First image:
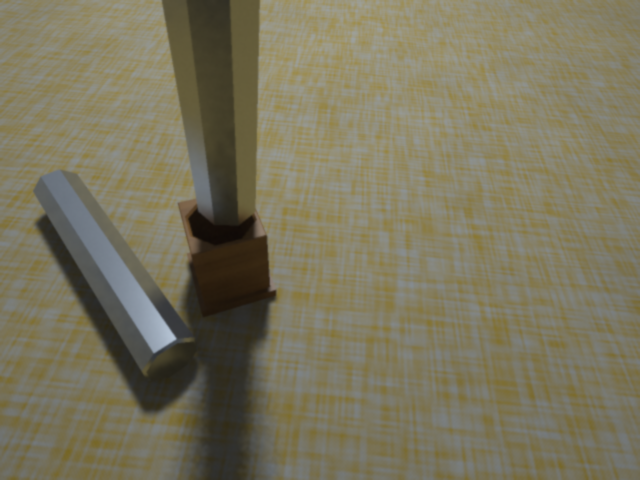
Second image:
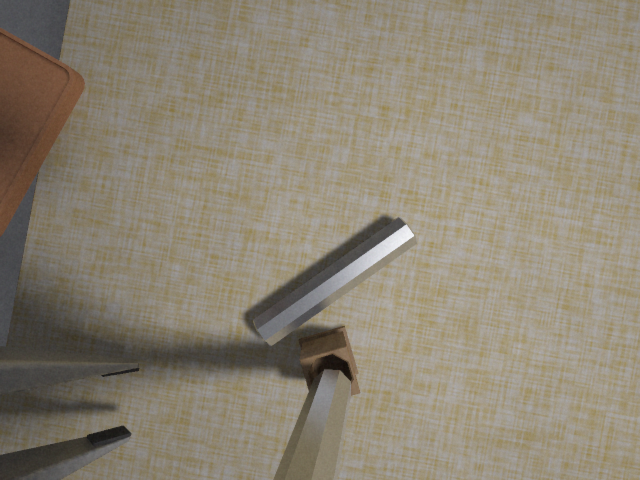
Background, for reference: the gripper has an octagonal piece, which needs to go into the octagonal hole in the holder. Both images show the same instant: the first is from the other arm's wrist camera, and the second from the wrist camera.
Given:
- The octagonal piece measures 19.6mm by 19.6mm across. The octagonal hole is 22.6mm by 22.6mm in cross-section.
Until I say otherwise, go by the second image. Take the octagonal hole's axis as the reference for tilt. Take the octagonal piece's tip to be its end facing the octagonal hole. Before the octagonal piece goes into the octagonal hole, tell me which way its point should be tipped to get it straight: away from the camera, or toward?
Away

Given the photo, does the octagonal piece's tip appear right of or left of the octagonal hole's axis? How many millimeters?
right, 1 mm

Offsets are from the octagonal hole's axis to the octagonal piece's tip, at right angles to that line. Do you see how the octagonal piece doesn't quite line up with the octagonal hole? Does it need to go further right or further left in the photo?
It needs to go further left.

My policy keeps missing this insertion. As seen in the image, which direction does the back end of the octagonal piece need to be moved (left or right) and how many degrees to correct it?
Right, 10 degrees

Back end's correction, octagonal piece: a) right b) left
a

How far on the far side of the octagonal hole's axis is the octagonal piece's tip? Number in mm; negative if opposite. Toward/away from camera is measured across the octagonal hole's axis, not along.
3

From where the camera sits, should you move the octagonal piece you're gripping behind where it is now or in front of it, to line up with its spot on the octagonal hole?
In front

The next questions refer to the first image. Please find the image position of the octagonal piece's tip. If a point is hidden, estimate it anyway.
[227, 203]

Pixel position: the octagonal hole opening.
[221, 218]

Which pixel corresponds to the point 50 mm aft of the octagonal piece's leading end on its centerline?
[219, 92]

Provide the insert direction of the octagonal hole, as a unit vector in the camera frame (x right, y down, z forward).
[-0.05, 0.66, 0.75]

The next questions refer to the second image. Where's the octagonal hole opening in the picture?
[330, 376]

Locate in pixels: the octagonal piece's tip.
[332, 386]

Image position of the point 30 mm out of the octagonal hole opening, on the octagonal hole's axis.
[331, 401]

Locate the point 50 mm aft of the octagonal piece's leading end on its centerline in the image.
[315, 446]

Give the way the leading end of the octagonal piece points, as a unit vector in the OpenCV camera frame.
[0.16, -0.07, 0.98]

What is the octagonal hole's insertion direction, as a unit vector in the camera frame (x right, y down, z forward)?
[0.00, 0.00, 1.00]

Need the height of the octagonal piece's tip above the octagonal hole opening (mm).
6 mm

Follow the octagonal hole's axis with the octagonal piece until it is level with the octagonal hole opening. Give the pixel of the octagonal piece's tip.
[332, 382]

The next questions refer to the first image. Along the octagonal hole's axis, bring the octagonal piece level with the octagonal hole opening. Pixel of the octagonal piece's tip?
[229, 215]

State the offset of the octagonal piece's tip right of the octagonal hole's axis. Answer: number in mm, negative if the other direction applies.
3

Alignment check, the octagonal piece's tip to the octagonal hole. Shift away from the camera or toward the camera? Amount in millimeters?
toward, 1 mm
